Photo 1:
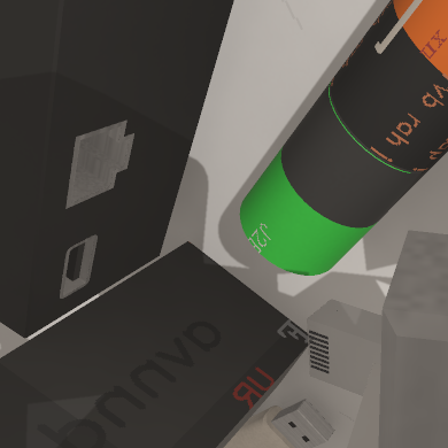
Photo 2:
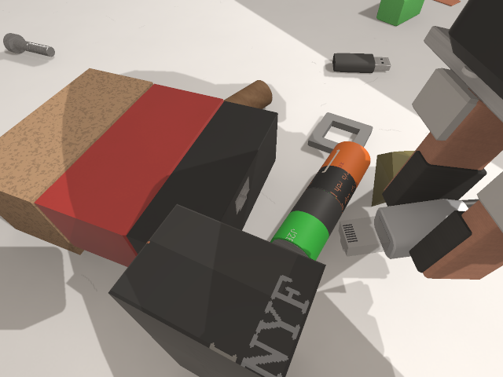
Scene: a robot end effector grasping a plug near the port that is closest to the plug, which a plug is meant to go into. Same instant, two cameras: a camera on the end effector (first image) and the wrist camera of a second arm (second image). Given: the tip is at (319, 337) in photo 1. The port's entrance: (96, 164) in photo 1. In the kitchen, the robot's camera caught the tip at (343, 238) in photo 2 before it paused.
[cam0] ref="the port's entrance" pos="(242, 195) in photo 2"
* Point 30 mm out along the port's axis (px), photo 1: (258, 278)
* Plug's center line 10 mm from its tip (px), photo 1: (372, 356)
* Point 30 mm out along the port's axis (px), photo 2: (313, 216)
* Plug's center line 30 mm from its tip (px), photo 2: (423, 227)
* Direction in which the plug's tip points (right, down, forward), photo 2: [-0.99, 0.14, 0.03]
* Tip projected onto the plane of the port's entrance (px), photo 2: (238, 206)
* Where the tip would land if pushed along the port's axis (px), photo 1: (100, 184)
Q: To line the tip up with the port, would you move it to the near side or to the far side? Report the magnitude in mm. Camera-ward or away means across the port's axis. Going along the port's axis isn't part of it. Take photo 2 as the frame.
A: Far side, 1.4 mm
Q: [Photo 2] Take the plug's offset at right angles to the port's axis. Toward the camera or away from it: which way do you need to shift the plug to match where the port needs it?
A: Away
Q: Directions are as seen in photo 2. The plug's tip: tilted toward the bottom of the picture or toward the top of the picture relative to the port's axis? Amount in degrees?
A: Down, 25°
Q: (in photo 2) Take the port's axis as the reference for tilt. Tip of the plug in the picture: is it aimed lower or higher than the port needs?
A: lower
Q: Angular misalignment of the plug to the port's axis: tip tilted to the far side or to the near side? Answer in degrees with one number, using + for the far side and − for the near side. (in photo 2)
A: -11
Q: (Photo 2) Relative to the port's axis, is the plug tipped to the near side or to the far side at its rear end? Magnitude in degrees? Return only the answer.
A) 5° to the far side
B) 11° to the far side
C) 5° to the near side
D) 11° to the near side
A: B
